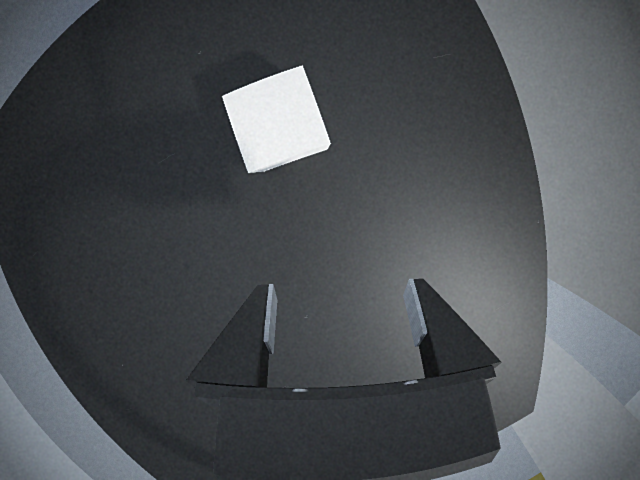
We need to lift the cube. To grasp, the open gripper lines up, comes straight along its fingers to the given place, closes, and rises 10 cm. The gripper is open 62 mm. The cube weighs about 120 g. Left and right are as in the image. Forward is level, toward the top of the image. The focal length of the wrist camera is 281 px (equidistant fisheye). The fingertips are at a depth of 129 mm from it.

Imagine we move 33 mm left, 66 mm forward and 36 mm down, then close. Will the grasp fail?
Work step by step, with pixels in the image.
Open fingertips: (224, 153) and (334, 147)
Their height above the table: 61 mm
Way in: clear.
Between the pads: nothing. They close 7 mm short of it.
Answer: Yes
